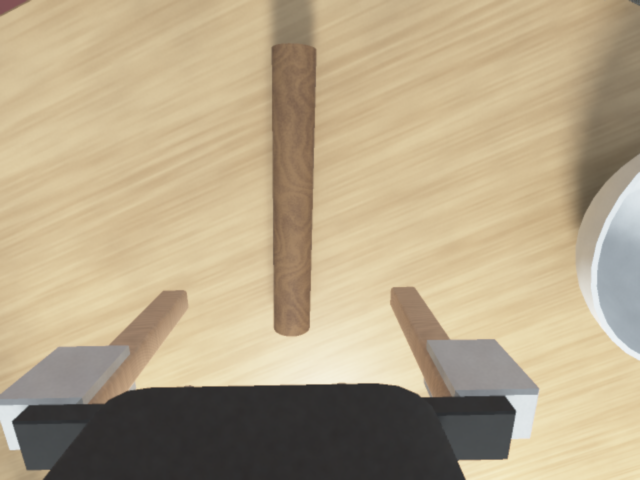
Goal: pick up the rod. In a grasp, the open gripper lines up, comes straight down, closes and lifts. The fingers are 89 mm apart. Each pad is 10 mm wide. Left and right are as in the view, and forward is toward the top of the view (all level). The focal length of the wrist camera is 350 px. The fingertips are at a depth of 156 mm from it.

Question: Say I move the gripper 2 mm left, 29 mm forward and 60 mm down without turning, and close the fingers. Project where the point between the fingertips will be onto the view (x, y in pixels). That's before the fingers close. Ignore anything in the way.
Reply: (292, 206)

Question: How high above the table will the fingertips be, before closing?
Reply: 23 mm

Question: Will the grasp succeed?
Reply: No.

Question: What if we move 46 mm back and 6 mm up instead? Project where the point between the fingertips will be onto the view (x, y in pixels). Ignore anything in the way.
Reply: (291, 394)

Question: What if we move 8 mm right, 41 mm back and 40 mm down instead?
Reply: (310, 330)

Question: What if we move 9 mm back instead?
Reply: (290, 315)

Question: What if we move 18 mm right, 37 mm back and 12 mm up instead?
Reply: (331, 384)

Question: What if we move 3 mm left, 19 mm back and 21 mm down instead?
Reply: (286, 313)

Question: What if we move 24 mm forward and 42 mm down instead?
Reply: (293, 222)

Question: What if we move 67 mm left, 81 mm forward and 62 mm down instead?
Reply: (170, 113)
